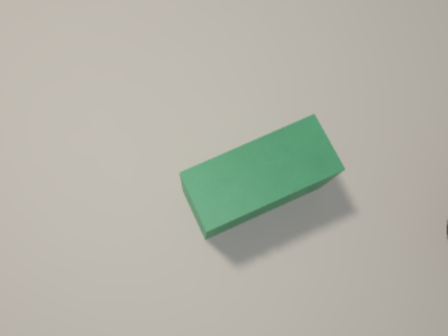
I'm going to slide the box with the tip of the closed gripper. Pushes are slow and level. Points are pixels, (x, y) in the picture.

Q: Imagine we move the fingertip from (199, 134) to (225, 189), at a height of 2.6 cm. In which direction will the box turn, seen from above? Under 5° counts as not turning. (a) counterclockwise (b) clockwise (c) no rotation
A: a
